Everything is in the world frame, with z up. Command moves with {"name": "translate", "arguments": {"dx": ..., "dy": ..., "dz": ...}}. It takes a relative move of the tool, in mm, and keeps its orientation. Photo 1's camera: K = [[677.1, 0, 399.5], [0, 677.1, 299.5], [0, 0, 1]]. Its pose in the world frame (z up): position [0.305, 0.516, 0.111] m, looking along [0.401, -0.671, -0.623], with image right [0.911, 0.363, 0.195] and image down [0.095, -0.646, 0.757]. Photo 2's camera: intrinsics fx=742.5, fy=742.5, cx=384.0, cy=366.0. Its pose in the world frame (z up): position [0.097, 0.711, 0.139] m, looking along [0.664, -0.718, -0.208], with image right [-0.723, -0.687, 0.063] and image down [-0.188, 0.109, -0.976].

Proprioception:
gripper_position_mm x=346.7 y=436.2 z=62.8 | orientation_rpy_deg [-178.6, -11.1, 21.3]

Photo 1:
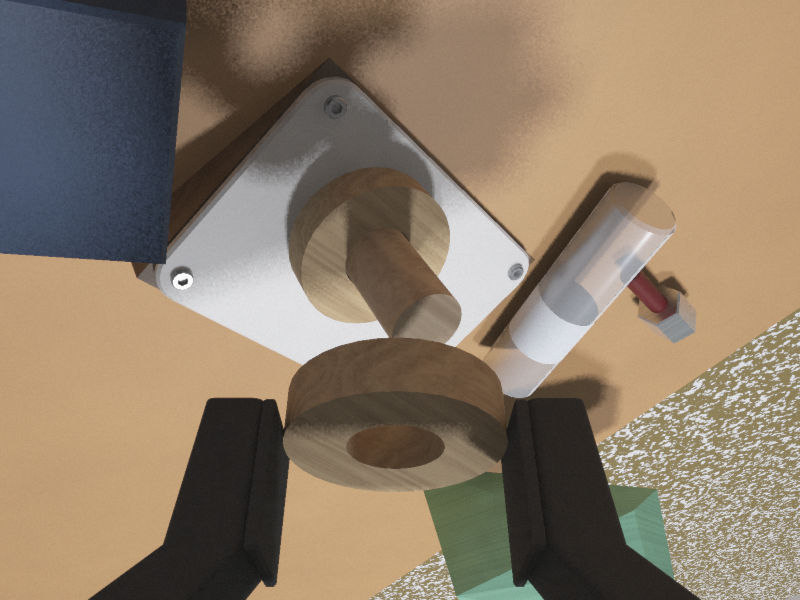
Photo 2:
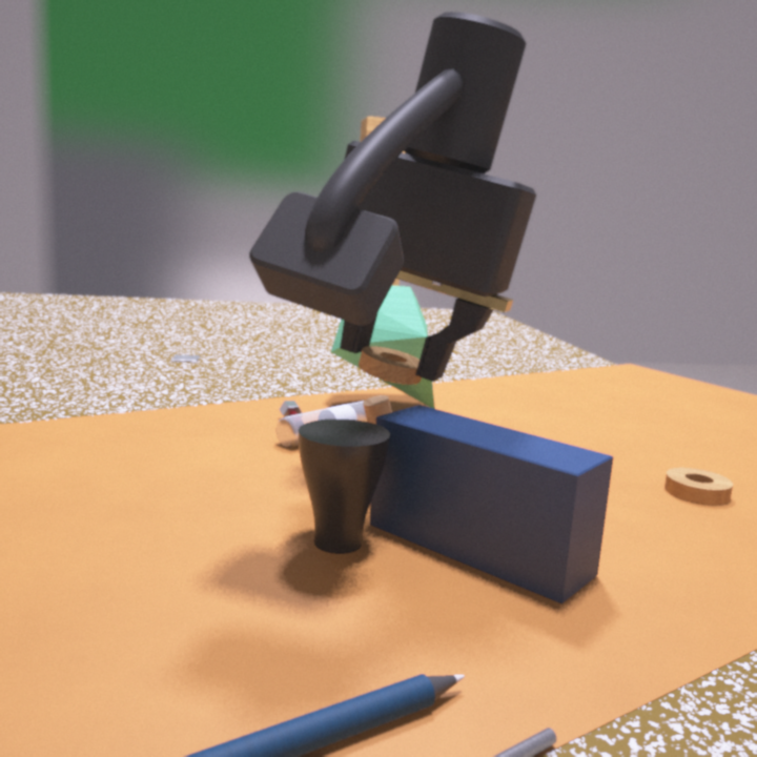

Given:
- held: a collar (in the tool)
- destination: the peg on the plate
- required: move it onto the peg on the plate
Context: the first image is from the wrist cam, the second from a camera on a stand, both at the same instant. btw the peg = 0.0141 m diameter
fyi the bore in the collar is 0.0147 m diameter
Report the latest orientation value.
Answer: [-178.6, -11.1, 21.3]
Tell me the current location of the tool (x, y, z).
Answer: x=346.7 y=436.2 z=62.8
